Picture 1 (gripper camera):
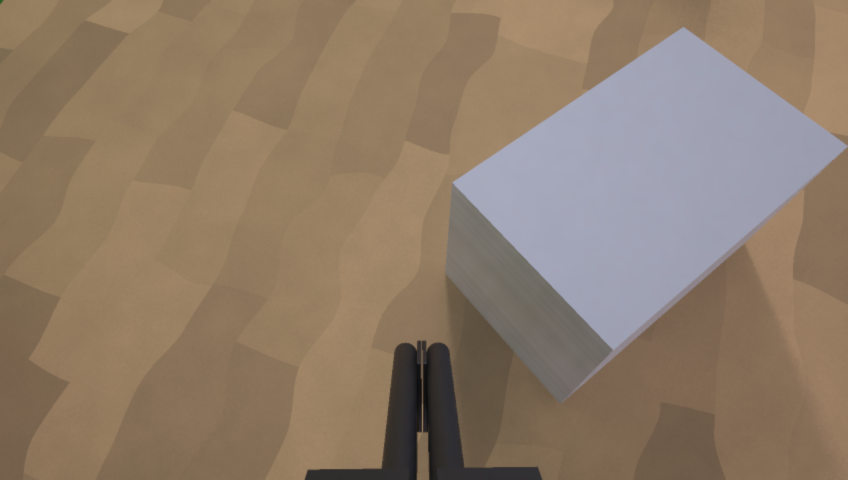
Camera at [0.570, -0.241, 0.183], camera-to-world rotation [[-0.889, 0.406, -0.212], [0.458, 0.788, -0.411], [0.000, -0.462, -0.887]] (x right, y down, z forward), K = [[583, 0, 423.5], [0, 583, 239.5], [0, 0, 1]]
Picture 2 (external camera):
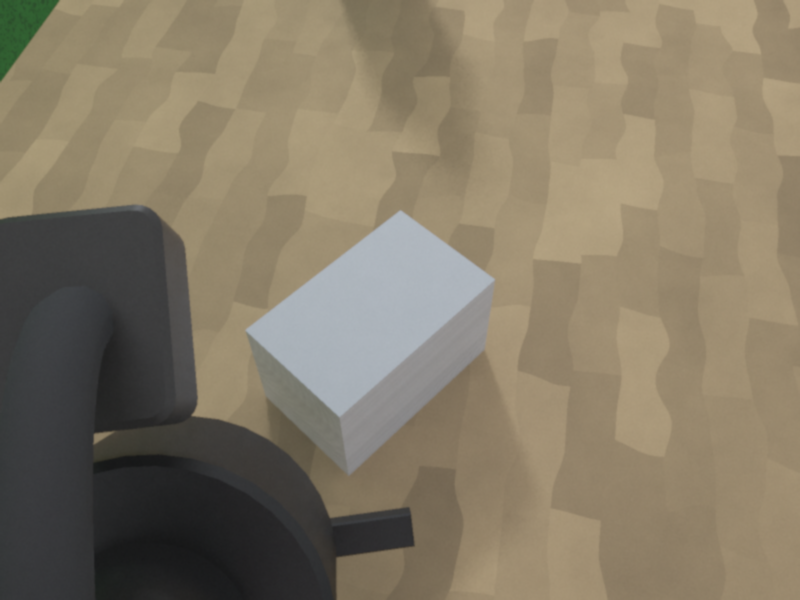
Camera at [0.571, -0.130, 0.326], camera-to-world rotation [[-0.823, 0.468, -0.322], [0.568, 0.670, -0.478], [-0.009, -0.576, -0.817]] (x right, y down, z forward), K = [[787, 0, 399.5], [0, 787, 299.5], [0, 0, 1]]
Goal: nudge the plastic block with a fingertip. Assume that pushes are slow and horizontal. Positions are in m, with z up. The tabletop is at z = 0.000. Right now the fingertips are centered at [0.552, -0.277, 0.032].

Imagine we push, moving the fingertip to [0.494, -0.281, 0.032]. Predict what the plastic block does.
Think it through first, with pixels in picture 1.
The push goes from [422, 372] to [598, 268].
In picture 1, it goes mostly right.
The center of mass is at [621, 217]. Projected to the push's height, it's at [624, 211].
The push's line passes below the center of mass.
Pushing right, below the center of mass, turns it counterclockwise.
Answer: It slides, and turns counterclockwise by about 10° (seen from above).

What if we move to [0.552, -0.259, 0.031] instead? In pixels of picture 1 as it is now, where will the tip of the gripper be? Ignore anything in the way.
[454, 435]

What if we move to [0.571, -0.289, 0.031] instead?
[338, 366]

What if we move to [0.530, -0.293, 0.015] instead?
[462, 308]

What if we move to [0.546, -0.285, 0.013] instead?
[428, 356]

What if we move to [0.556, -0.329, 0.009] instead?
[341, 258]

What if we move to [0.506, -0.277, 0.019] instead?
[559, 313]
